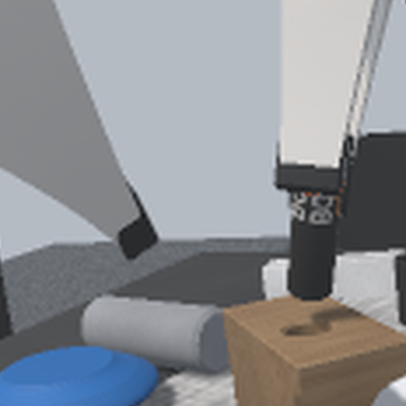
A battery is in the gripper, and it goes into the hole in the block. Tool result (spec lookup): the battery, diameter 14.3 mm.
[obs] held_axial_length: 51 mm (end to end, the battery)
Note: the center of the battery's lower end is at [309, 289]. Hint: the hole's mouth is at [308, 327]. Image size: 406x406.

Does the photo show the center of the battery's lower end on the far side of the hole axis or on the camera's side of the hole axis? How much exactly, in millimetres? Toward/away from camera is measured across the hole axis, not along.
Unclear from this view: somewhere between 1.0 mm to the camera's side and 14.0 mm to the far side. A closer look or another angle would help.
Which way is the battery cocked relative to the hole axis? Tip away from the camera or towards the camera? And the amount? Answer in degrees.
away, 21 degrees
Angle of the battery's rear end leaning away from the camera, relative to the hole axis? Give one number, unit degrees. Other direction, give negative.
-21
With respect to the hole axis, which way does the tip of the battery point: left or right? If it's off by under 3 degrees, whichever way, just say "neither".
left
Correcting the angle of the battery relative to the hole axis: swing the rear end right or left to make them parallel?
left
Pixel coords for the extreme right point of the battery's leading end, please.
[332, 289]
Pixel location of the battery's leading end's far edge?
[309, 276]
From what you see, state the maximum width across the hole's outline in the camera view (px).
50 px
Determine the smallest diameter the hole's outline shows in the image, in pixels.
14 px
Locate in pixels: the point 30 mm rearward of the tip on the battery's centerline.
[317, 203]
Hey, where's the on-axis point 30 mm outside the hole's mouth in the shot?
[296, 230]
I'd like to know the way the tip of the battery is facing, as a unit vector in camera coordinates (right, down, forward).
[-0.07, 0.85, 0.52]
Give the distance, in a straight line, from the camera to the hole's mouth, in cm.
23.8 cm
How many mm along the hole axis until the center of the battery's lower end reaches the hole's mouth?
9.9 mm
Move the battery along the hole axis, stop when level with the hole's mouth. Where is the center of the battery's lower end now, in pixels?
[313, 319]
